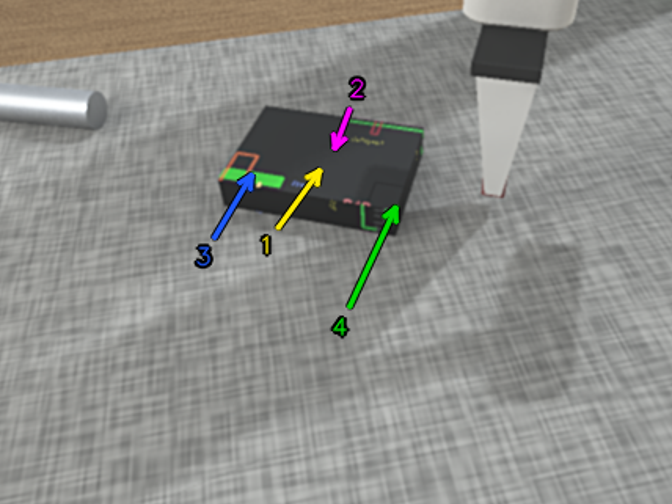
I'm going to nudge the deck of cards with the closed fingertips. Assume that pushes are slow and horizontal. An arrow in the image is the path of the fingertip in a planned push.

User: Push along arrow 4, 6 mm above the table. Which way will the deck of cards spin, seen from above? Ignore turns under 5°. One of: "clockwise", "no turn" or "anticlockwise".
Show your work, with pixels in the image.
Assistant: The push goes from (349, 306) to (395, 207).
In the image, it goes mostly up.
The center of mass is at (325, 166). Projected to the push's height, it's at (326, 171).
The push's line passes right of the center of mass.
Pushing up, right of the center of mass, turns it counterclockwise.
Answer: anticlockwise
